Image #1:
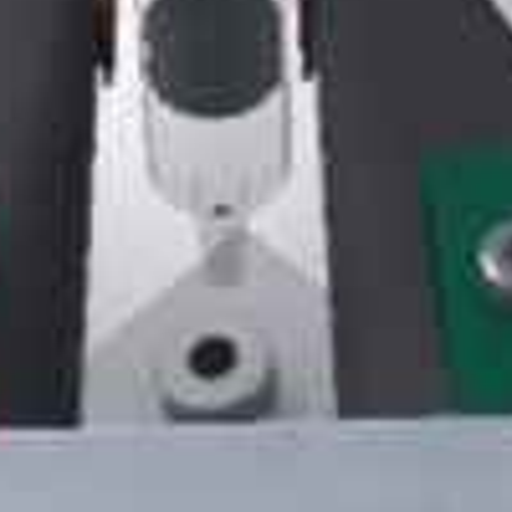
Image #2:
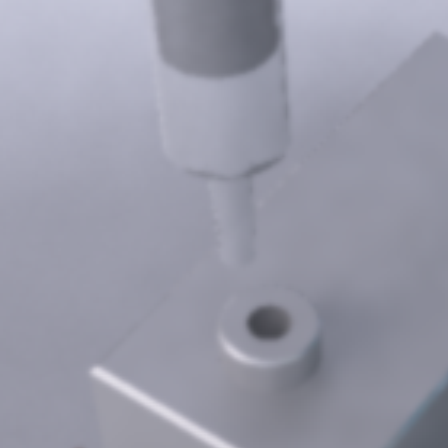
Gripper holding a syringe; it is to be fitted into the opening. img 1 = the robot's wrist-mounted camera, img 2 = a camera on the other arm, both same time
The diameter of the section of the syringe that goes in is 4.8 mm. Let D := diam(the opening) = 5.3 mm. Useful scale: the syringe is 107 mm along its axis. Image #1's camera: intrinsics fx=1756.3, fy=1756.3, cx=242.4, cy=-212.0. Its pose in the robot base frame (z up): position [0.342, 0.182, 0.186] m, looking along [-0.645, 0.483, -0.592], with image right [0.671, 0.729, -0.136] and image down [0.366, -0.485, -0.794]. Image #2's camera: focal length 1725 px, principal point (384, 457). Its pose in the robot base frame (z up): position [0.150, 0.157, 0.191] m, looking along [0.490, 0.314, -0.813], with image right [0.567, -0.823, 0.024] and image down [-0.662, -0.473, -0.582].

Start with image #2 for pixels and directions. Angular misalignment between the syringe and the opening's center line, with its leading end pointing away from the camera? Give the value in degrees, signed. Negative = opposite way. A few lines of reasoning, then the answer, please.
If it were straight, the syringe would be seen about 42° from end-on
It's seen about 49° from end-on
Its rear end leans 49 - 42 = 7° farther from the camera, so its leading end points closer to the camera
Answer: -7
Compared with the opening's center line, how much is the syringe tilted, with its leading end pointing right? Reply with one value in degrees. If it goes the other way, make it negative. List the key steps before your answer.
Leading end at (238, 255)
30 mm back along its center line: (216, 21)
If it were straight, that would be at (224, 43)
The difference has a component of 6.7 px left
At about 10.34 px/mm, that's 6.7 / 10.34 = 0.6 mm
Its rear end leans asin(0.6 / 30) = 1° that way, so its leading end points right
Answer: +1
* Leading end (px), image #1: (224, 272)
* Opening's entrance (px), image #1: (212, 357)
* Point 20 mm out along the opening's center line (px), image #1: (180, 226)
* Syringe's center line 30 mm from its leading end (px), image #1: (214, 50)
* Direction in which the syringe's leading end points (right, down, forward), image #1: [0.02, 0.80, 0.59]
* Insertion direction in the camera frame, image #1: [0.14, 0.79, 0.59]
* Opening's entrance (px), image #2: (269, 322)
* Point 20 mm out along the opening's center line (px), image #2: (263, 199)
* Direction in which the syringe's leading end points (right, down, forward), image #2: [0.01, 0.67, 0.74]
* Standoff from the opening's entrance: 9.3 mm
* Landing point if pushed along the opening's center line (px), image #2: (241, 310)
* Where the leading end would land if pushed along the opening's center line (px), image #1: (237, 331)
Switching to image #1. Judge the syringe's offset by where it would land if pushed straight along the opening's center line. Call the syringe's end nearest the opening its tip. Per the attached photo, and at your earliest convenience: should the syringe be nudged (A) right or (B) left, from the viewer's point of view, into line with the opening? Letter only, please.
B
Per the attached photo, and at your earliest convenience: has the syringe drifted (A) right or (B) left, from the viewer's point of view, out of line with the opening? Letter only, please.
A
